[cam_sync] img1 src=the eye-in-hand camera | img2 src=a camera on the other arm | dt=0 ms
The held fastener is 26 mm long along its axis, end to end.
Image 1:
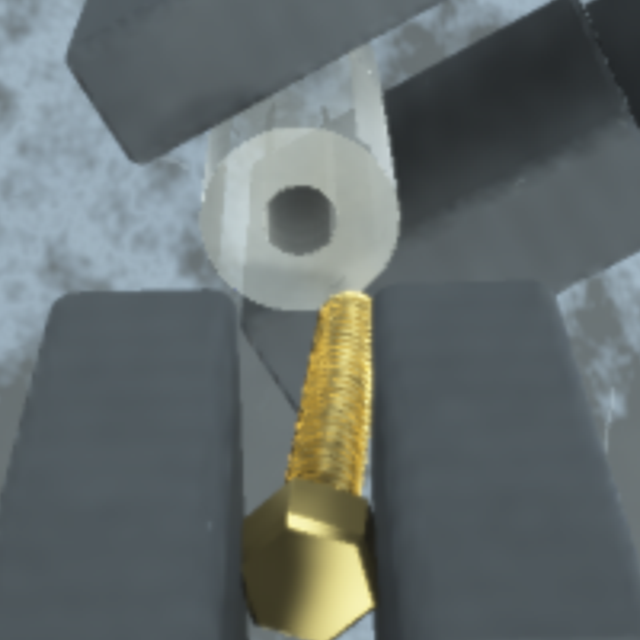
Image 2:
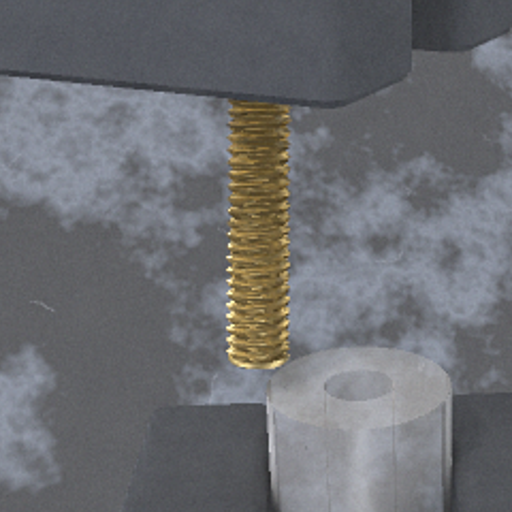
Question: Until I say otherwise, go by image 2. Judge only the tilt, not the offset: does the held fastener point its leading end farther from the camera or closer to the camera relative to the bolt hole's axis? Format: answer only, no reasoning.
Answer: closer
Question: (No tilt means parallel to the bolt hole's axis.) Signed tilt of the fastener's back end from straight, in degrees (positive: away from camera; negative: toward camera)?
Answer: +6°
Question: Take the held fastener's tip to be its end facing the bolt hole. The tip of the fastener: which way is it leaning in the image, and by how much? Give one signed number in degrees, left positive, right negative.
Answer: 3°
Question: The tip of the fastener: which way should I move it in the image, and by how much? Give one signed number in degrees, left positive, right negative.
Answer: -3°
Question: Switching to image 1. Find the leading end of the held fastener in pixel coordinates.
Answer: [351, 320]
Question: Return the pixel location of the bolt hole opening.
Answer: [299, 220]
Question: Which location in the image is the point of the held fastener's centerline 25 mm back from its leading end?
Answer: [309, 570]
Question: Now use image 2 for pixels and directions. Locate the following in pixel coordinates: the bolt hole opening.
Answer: [358, 385]
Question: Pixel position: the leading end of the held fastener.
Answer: [258, 359]
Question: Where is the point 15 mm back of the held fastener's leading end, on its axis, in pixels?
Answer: [259, 125]
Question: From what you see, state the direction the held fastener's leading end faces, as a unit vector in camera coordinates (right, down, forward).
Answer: [-0.03, 0.98, 0.22]
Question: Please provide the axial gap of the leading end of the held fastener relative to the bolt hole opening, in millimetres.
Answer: 1.9 mm
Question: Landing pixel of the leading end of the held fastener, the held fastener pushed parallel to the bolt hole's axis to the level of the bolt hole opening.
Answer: [259, 387]
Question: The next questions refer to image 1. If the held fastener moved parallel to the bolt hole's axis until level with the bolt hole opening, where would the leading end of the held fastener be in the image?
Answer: [349, 305]
